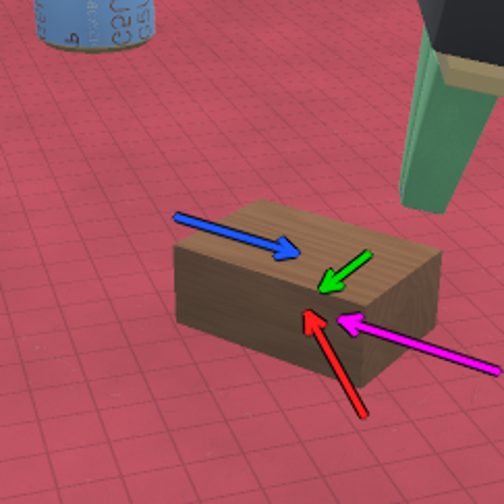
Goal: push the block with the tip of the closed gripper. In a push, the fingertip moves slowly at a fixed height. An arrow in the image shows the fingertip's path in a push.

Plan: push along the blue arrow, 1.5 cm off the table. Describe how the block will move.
It slides, and turns clockwise by about 20° (seen from above).
